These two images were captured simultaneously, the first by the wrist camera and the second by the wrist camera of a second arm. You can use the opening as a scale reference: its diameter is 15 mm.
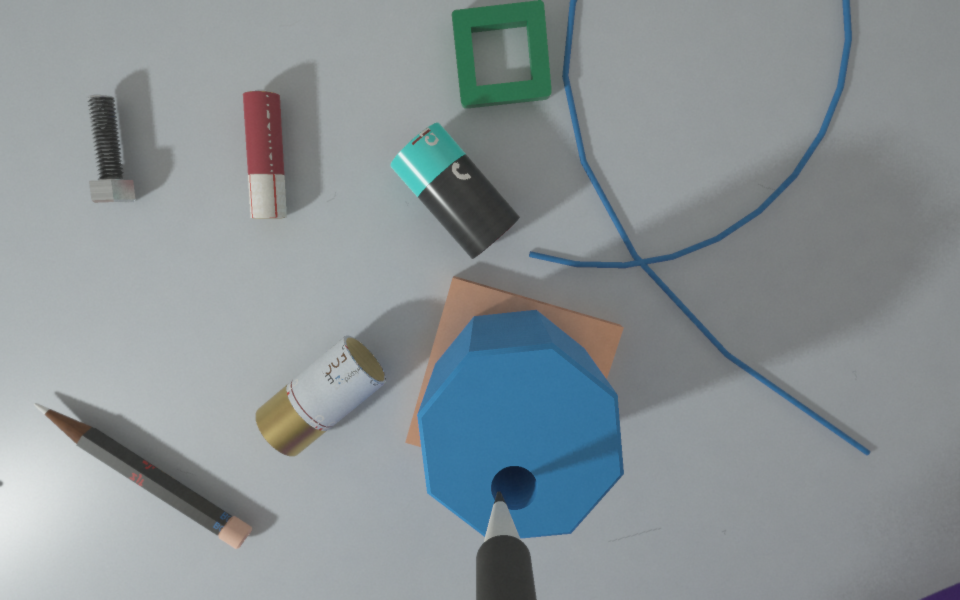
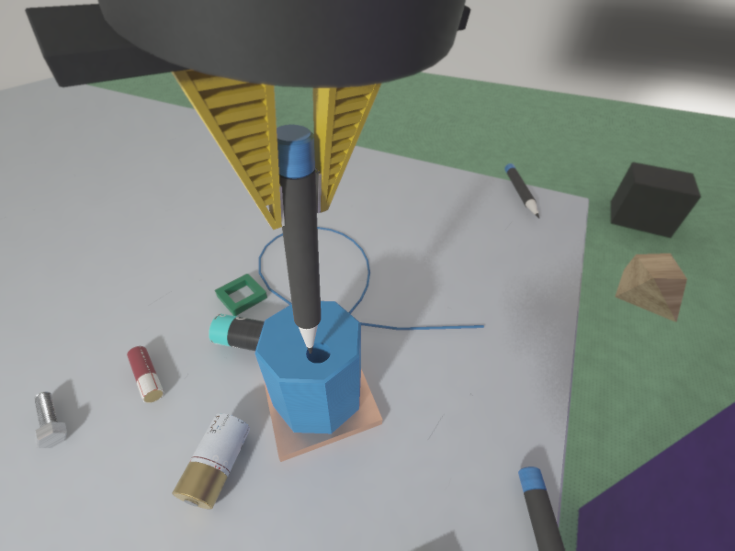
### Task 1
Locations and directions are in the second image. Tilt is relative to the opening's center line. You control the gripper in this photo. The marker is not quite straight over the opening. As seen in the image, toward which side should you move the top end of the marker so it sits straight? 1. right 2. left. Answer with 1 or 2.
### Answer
2
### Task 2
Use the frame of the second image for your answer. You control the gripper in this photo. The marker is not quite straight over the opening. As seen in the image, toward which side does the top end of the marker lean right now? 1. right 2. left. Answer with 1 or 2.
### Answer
1
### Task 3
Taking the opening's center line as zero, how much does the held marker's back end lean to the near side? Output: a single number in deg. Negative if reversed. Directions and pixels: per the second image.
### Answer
+3.1
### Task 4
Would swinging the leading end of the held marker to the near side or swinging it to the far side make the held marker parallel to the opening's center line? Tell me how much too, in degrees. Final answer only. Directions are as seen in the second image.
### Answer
3.1° to the near side
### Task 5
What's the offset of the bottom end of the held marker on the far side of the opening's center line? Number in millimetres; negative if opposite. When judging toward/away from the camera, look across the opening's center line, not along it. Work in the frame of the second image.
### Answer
-1.9
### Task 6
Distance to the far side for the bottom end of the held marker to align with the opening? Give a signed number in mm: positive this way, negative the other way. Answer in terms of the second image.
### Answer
+1.9
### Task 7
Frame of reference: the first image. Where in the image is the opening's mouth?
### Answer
[514, 488]
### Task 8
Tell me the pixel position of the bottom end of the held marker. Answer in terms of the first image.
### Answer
[499, 493]
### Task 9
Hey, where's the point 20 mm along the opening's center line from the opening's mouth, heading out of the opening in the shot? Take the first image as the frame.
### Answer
[517, 518]
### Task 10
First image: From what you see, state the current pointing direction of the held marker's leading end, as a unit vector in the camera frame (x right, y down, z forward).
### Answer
[0.00, -0.20, 0.98]
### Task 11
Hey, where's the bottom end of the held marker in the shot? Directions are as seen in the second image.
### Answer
[310, 352]
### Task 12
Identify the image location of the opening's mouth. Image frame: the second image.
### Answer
[318, 352]
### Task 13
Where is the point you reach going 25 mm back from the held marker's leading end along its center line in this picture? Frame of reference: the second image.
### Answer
[308, 327]
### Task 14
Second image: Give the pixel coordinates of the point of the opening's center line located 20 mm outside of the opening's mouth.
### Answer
[315, 332]
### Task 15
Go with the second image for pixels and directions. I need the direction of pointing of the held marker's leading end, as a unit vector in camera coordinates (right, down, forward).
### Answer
[-0.07, 0.69, 0.72]
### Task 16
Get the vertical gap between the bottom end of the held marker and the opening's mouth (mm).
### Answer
4.3
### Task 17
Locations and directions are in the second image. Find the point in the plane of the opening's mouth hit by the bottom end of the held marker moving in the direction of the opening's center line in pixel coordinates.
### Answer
[311, 356]
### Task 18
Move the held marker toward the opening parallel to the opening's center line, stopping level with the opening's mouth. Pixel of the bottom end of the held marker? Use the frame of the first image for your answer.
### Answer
[498, 487]
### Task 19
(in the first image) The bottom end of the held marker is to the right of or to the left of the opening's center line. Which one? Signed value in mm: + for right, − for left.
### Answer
-5.0
